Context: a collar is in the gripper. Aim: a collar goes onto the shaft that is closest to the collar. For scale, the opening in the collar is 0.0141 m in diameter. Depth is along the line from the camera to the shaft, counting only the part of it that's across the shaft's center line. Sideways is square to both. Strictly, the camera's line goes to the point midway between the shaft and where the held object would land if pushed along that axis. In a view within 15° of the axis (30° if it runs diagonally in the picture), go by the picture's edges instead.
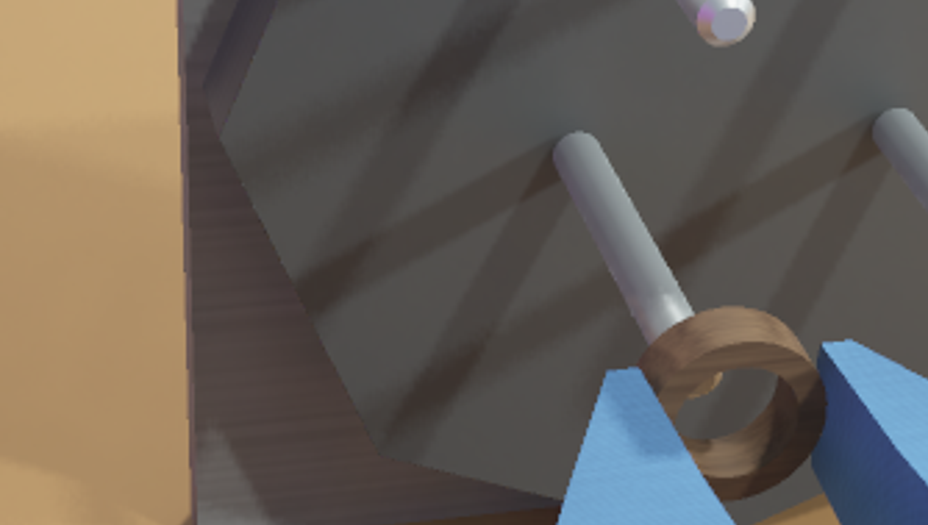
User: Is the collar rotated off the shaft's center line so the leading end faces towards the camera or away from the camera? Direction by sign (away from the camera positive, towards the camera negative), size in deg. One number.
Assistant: 0.0
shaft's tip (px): (698, 380)
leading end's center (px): (716, 385)
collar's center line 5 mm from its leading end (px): (729, 410)
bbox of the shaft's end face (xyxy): [682, 365, 715, 394]
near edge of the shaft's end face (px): (692, 368)
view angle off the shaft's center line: 37.4°
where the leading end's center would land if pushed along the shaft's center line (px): (711, 377)
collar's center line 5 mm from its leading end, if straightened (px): (729, 410)
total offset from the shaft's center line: 1.5 mm
